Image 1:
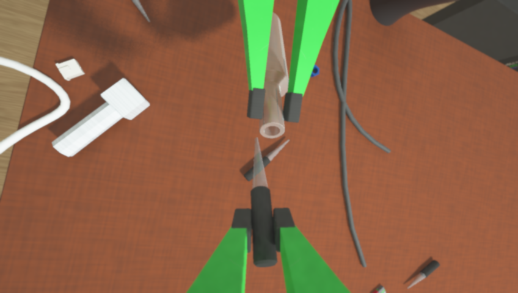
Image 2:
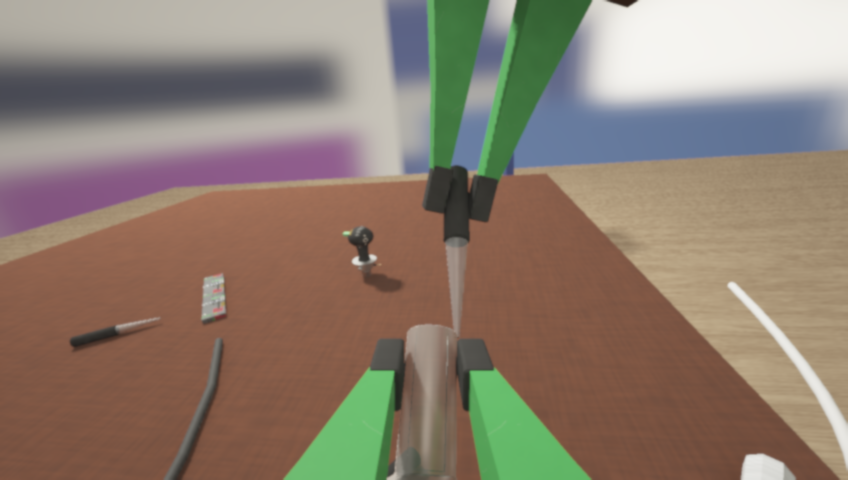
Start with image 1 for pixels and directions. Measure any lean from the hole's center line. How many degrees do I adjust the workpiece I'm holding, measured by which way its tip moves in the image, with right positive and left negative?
3°

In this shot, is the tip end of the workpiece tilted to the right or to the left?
It's tilted to the left.

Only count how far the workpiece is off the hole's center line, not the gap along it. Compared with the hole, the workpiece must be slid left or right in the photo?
Right

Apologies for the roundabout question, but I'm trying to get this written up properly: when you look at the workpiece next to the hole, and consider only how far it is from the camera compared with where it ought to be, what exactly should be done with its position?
Move it closer to the camera

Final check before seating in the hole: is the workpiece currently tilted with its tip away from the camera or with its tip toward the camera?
It is tilted with its tip 6° away from the camera.

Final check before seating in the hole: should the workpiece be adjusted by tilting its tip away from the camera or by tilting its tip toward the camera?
It should be adjusted by tilting its tip 6° toward the camera.

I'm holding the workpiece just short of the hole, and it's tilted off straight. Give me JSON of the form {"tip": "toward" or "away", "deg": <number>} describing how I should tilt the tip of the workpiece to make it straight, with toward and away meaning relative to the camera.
{"tip": "toward", "deg": 6}
